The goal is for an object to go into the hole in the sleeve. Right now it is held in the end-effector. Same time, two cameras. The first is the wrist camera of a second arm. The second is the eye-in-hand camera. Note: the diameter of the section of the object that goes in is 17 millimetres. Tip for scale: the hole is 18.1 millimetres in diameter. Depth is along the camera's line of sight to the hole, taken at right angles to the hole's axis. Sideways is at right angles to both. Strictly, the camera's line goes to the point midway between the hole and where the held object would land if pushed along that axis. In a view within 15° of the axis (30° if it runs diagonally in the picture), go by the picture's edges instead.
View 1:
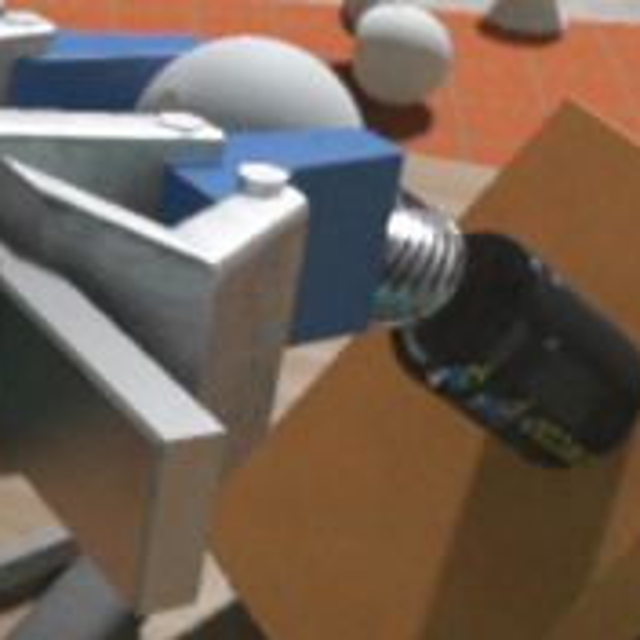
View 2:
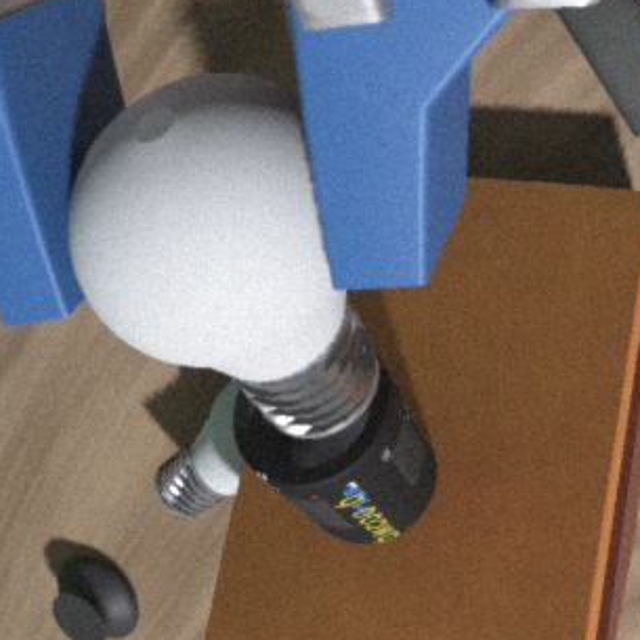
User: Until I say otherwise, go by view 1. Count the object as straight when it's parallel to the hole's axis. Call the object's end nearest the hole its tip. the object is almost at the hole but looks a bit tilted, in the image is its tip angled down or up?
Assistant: its tip is angled up.

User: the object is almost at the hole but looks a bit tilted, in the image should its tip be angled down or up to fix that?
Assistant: its tip should be angled down.

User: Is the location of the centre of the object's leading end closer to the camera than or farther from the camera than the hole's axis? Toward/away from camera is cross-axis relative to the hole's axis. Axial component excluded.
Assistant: farther
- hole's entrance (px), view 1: (461, 307)
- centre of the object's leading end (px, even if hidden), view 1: (413, 271)
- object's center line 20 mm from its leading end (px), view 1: (322, 211)
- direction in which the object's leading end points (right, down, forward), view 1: [0.70, 0.40, 0.59]
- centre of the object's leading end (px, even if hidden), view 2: (319, 382)
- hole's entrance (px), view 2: (309, 405)
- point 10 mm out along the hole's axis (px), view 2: (284, 375)
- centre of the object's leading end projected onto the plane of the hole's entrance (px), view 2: (336, 404)
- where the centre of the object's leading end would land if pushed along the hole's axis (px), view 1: (442, 294)

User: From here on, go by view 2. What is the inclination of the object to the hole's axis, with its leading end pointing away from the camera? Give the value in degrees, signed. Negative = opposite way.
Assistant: -2

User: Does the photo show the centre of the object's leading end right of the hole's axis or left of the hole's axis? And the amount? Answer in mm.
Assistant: 3 mm right

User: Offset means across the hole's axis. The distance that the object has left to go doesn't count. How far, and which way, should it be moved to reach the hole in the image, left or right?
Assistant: 3 mm left
